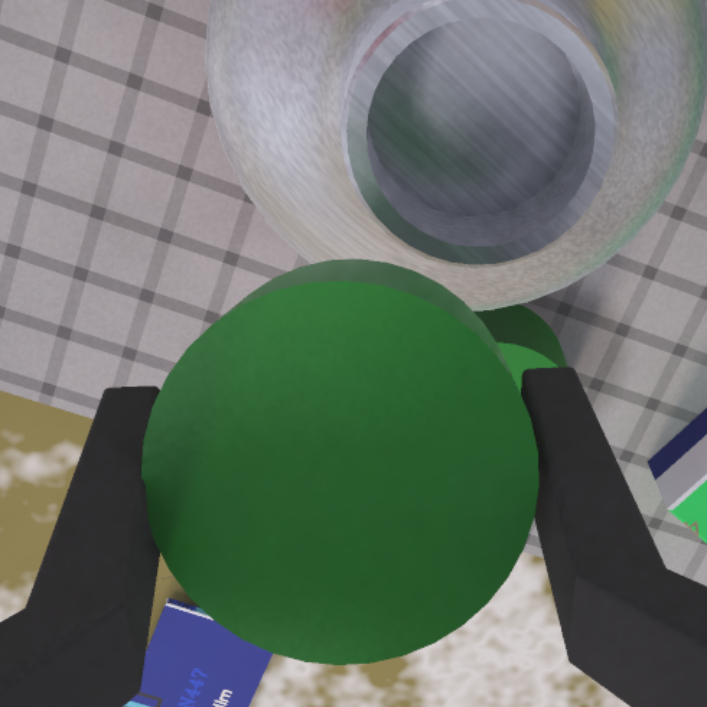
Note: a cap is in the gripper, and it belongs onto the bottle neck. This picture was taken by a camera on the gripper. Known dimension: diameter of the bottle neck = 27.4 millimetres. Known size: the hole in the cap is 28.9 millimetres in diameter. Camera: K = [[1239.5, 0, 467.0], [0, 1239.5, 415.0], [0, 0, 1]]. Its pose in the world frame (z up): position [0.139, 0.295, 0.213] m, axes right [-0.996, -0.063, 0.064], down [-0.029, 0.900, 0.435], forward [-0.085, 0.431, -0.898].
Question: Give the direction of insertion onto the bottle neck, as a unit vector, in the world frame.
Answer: [0.00, 0.00, -1.00]
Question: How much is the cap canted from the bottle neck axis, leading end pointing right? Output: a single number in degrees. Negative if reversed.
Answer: 0
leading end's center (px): [354, 422]
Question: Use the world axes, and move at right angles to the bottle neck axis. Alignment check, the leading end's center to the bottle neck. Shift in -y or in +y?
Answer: -y
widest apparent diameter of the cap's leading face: 326 px
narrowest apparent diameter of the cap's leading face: 315 px
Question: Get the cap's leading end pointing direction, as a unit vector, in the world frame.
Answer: [-0.03, 0.24, -0.97]
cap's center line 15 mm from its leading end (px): [346, 458]
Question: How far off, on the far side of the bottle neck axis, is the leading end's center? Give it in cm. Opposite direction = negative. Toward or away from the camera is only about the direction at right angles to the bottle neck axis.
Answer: 2.42
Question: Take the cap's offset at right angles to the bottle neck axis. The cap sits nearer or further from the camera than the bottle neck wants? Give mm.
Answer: Further, 24.2 mm.
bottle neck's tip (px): [481, 136]
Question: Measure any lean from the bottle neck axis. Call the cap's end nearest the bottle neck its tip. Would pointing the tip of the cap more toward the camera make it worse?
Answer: No
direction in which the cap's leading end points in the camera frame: [-0.04, -0.20, 0.98]
